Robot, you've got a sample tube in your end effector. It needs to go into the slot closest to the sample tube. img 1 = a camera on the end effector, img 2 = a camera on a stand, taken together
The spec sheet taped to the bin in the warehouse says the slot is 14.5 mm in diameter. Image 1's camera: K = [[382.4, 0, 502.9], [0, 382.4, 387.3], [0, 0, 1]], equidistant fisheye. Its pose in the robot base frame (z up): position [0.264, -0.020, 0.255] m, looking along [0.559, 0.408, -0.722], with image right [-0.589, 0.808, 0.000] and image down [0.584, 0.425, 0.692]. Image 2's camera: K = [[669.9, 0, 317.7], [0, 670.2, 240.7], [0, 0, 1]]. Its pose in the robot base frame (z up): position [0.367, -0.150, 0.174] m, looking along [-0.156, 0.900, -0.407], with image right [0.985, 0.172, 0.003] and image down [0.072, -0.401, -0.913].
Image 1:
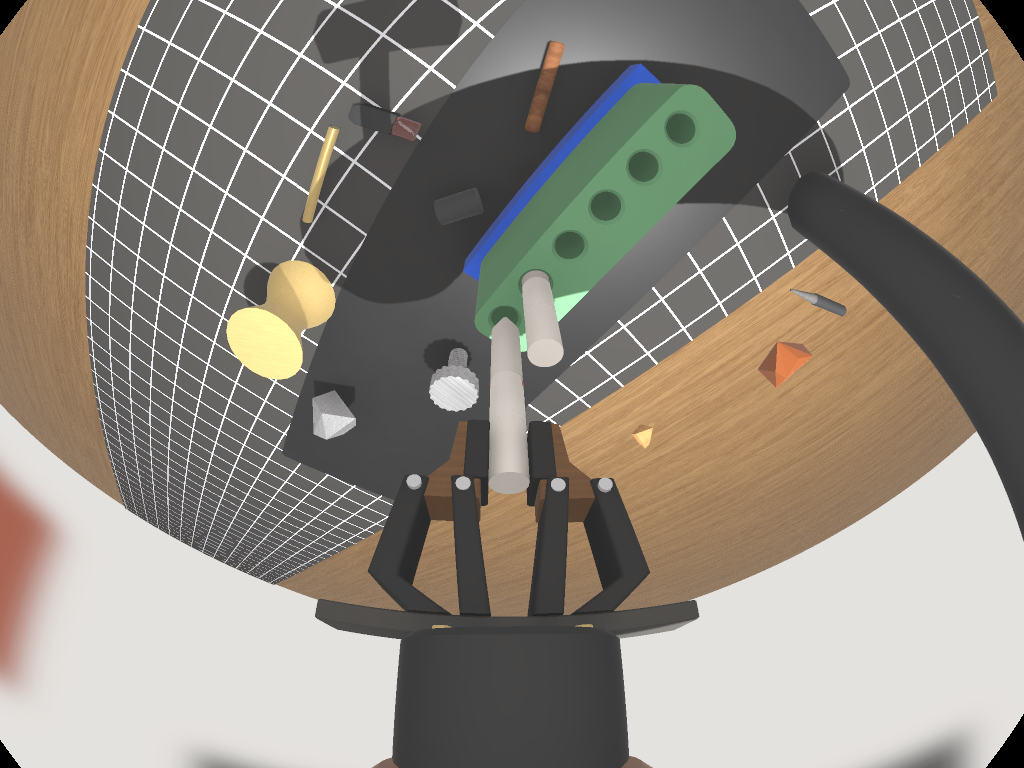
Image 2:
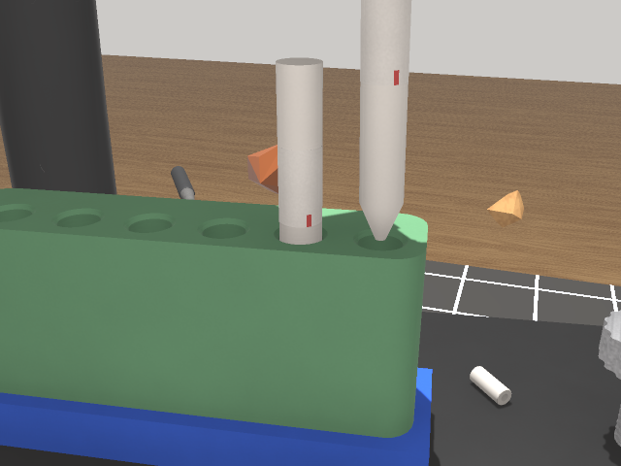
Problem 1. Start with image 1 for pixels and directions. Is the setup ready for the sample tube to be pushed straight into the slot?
Yes. It's lined up and straight, so push it straight in.
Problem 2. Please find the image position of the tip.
(505, 319)
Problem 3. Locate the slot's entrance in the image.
(504, 319)
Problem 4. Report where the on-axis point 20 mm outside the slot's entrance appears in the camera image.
(504, 342)
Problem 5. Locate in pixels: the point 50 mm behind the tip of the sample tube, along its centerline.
(506, 383)
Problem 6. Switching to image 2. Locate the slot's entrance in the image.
(380, 239)
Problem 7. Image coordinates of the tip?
(380, 238)
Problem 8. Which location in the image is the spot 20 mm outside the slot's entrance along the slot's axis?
(383, 179)
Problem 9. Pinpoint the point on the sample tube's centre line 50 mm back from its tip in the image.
(384, 80)
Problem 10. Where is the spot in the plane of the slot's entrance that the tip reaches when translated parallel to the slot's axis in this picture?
(380, 239)
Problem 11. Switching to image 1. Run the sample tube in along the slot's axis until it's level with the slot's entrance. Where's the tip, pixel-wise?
(505, 319)
